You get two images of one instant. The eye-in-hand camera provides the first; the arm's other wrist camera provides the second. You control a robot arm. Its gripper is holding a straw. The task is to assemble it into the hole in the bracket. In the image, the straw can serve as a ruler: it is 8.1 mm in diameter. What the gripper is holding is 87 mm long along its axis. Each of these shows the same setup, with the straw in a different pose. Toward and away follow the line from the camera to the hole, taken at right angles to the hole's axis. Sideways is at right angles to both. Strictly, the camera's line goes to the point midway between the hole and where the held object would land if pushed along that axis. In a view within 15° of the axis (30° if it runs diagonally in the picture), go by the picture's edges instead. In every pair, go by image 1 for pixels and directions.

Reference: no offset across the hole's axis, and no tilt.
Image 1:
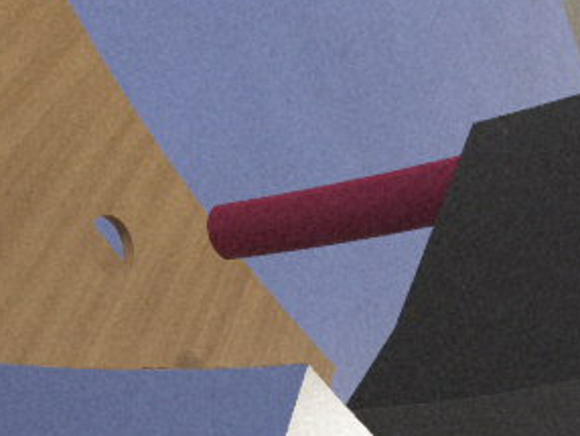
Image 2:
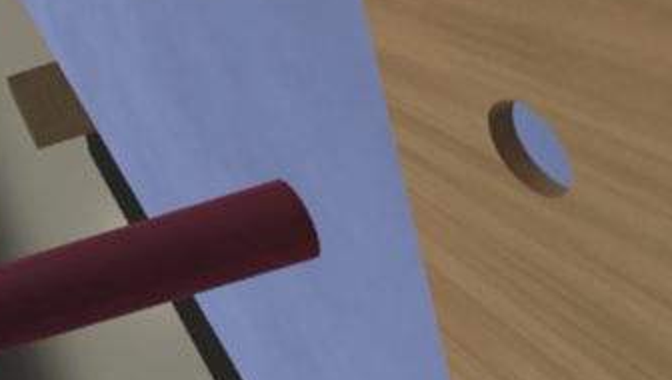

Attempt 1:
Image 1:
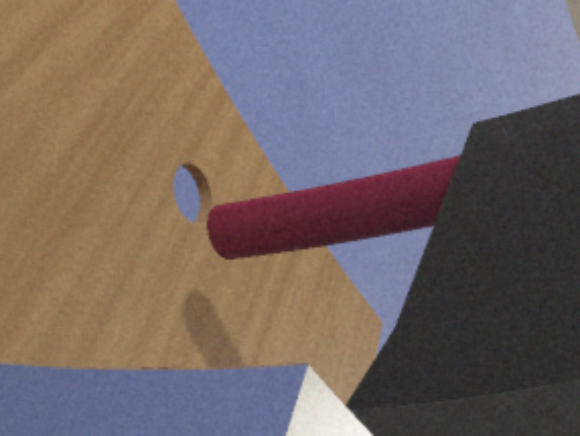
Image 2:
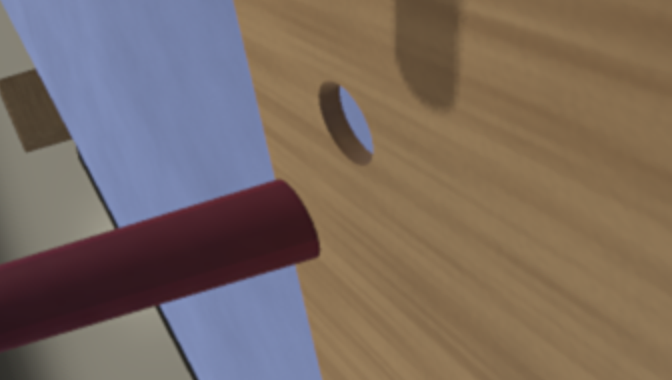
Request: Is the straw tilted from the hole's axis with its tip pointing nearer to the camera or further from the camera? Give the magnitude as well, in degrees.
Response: Further, 0.8°
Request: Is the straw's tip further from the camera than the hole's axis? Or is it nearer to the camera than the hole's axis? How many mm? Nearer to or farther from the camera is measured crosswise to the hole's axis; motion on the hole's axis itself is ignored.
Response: Nearer, 10.8 mm
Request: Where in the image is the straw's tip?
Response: [224, 232]
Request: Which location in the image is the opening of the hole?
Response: [193, 193]
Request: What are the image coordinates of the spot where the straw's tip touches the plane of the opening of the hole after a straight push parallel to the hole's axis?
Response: [159, 239]
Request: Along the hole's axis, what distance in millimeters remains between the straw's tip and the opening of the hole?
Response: 12.5 mm

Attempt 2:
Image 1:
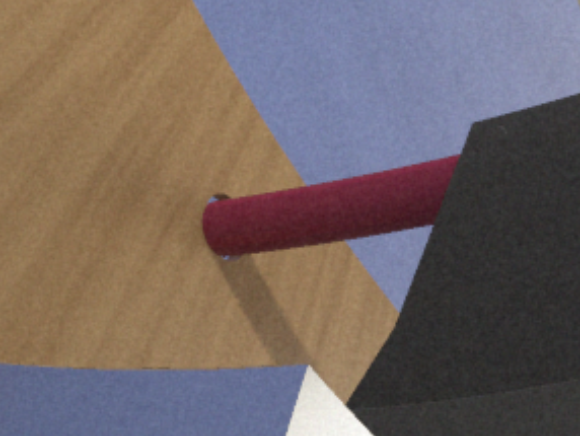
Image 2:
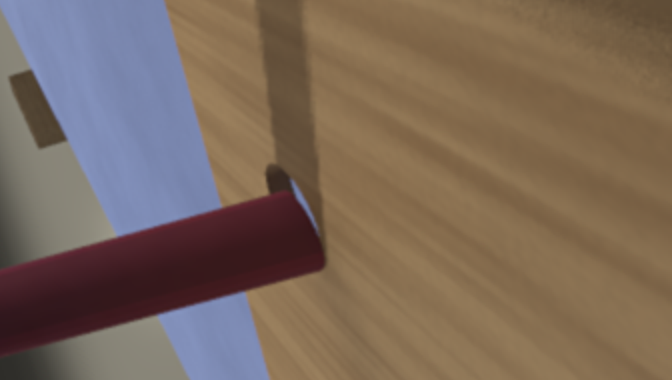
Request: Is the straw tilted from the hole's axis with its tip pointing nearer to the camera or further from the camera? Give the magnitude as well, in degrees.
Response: Nearer, 0.8°
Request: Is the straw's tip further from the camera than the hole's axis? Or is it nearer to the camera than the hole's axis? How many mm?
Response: Nearer, 2.1 mm
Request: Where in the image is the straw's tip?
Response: [219, 229]
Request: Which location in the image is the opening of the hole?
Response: [226, 227]
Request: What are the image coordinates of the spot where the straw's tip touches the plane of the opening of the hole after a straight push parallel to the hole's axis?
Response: [218, 229]
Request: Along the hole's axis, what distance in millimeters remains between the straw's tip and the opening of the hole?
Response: 0.2 mm

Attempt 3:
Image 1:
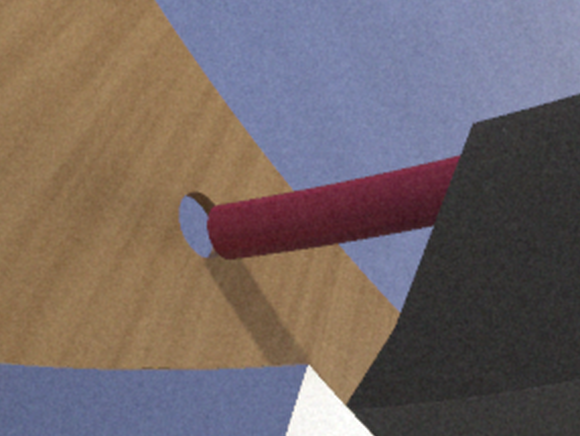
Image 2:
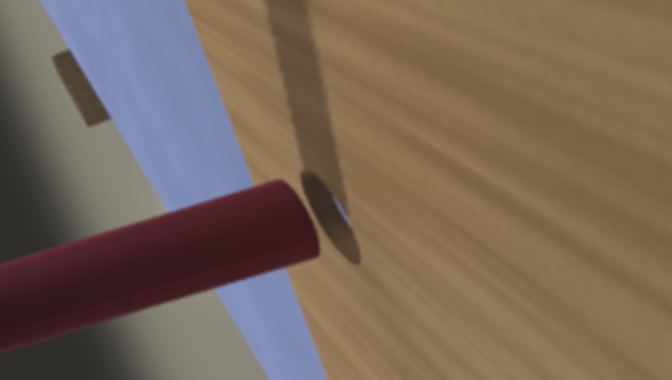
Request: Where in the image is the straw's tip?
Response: [224, 232]
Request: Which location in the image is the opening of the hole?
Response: [203, 224]
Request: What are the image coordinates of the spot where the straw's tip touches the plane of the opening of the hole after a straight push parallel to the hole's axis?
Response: [207, 236]
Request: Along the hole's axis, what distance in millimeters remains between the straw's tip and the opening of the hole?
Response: 3.3 mm

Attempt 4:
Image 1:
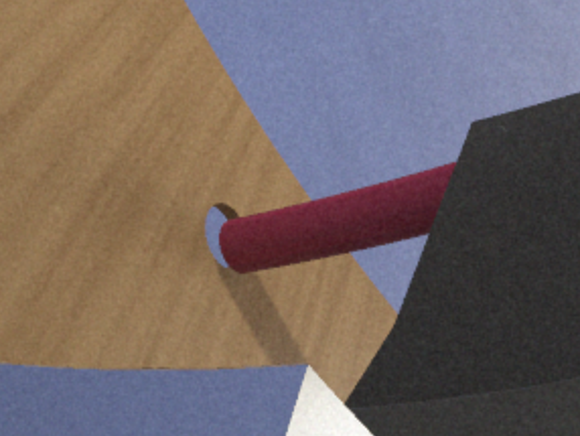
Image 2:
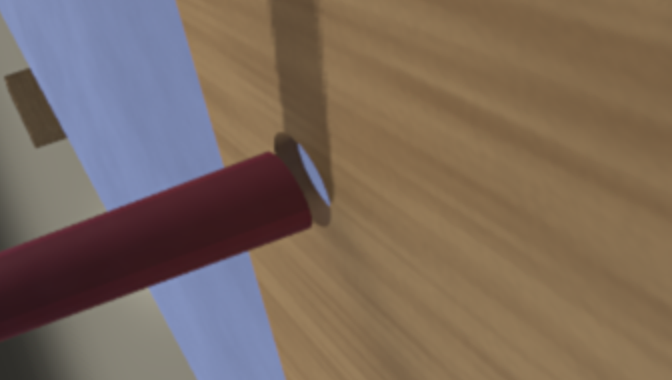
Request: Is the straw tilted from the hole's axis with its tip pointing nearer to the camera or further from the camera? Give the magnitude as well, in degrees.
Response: Further, 2.0°
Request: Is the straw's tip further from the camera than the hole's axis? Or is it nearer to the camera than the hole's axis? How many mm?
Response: Nearer, 1.2 mm
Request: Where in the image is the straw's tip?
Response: [237, 246]
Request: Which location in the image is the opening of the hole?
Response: [227, 235]
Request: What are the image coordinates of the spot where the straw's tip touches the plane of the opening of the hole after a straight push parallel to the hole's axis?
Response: [224, 248]
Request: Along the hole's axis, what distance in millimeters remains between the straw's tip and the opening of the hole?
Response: 2.4 mm
